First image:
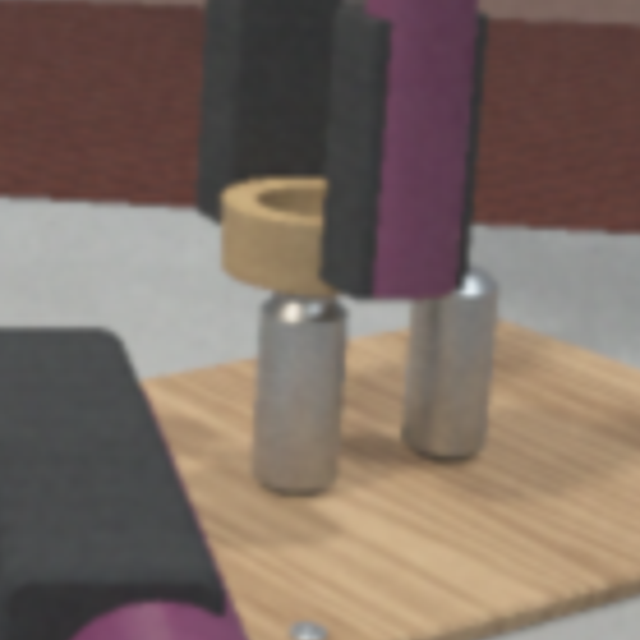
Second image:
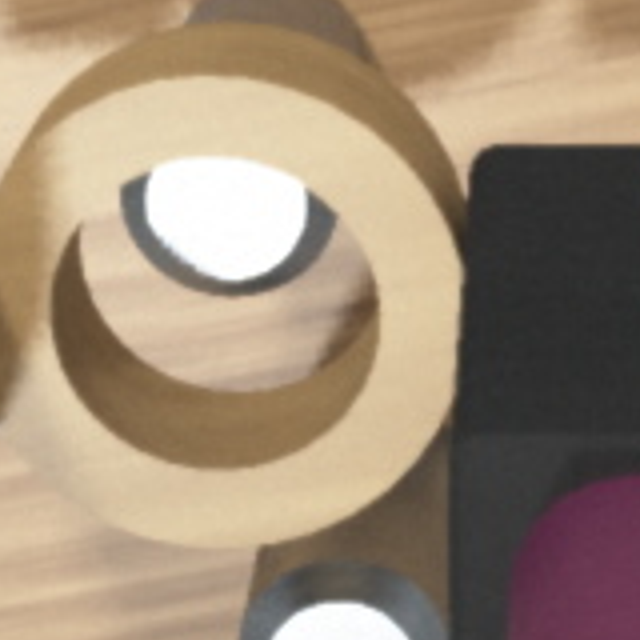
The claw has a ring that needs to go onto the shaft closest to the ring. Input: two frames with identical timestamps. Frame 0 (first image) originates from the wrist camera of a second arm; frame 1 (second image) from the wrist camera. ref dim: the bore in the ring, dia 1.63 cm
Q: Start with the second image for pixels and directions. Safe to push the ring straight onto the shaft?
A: Yes. It's lined up and straight, so slide it straight on.
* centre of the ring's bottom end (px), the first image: (311, 271)
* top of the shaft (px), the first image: (305, 297)
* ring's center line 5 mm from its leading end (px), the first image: (313, 236)
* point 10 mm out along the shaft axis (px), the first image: (309, 226)
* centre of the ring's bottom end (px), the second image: (235, 247)
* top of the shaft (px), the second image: (226, 204)
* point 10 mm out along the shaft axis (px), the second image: (204, 271)
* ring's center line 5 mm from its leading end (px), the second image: (225, 281)
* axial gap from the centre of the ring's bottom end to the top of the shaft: 3.4 mm
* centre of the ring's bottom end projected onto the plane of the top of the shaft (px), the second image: (242, 225)
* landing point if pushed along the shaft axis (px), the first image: (309, 294)
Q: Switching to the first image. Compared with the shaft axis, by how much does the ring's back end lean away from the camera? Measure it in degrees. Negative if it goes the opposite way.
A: 0
